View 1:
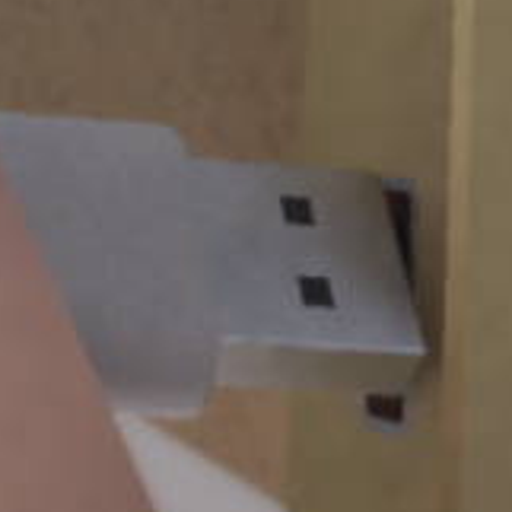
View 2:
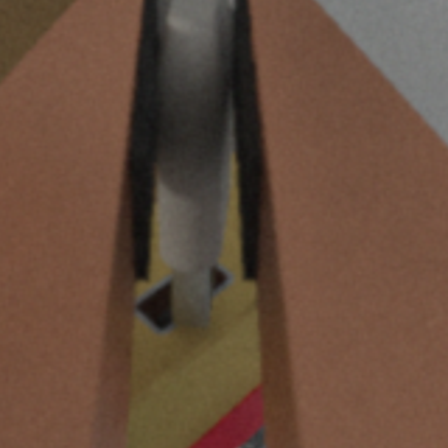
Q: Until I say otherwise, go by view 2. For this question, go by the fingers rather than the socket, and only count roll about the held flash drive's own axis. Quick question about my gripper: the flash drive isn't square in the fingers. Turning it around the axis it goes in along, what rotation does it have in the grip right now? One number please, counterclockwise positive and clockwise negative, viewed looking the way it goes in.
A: -7°

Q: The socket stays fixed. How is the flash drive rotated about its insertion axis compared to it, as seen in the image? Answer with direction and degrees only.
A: counterclockwise 37 degrees

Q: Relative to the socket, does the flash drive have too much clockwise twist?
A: No.

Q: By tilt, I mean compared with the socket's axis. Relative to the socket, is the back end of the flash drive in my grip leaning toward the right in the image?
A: No

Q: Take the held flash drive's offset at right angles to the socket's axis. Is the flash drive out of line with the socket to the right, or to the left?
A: right
